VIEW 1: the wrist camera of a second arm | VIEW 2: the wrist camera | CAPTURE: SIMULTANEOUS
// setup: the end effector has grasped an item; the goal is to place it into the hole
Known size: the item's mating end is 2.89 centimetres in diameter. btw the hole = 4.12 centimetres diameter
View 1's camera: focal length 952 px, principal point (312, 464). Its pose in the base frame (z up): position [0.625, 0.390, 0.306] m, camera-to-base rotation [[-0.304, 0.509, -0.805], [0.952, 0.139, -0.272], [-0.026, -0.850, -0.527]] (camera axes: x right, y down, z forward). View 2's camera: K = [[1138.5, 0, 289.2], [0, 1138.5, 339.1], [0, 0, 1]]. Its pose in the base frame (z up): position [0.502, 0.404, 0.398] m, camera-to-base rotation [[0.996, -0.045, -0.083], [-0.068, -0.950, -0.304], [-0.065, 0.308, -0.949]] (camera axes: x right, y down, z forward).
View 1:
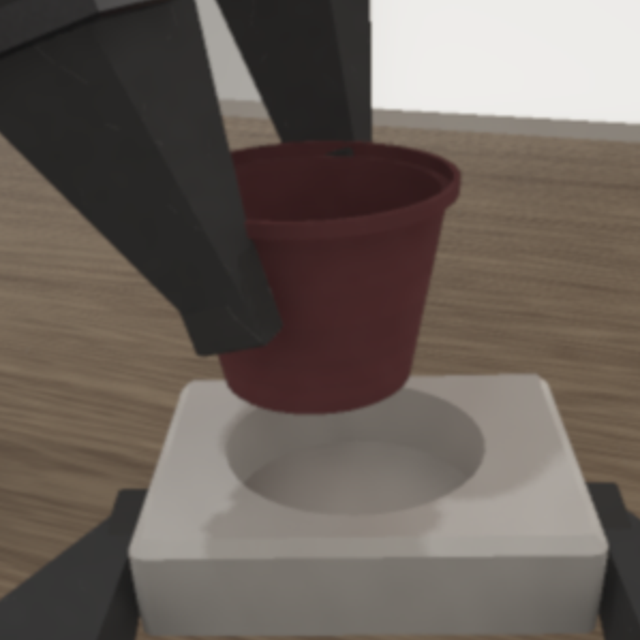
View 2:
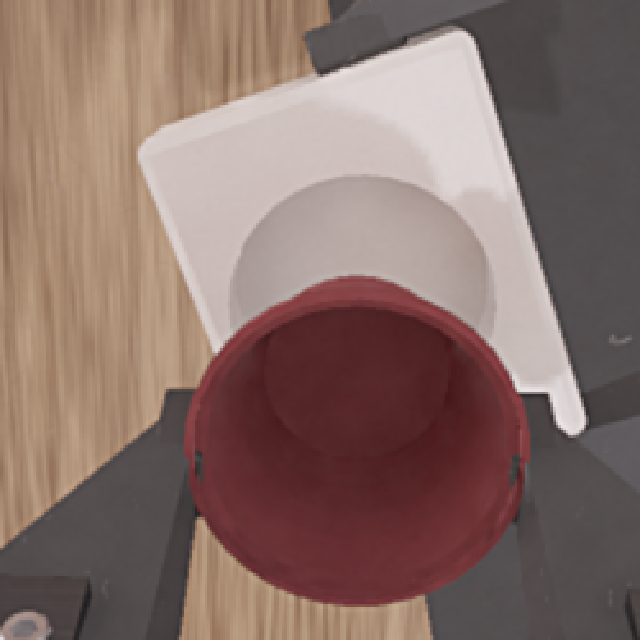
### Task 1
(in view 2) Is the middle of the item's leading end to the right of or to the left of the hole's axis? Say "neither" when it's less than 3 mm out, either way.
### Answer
neither
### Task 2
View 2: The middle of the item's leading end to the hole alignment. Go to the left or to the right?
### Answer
Right
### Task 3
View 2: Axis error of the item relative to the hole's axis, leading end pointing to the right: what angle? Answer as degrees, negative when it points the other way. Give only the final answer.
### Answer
0.0
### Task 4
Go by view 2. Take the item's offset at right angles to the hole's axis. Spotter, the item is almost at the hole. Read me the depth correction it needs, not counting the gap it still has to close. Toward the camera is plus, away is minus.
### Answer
+6.1 mm
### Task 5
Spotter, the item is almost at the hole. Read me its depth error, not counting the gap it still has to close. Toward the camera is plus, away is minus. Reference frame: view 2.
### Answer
-6.1 mm
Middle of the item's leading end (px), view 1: (317, 370)
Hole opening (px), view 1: (354, 441)
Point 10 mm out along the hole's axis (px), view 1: (353, 386)
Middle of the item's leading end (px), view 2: (356, 370)
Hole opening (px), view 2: (361, 307)
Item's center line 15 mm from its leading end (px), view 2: (356, 409)
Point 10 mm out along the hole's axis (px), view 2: (361, 327)
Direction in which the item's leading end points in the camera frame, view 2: [0.06, -0.32, 0.95]
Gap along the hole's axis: 11.6 mm
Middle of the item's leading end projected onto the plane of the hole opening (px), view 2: (356, 345)
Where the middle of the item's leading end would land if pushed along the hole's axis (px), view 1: (320, 434)
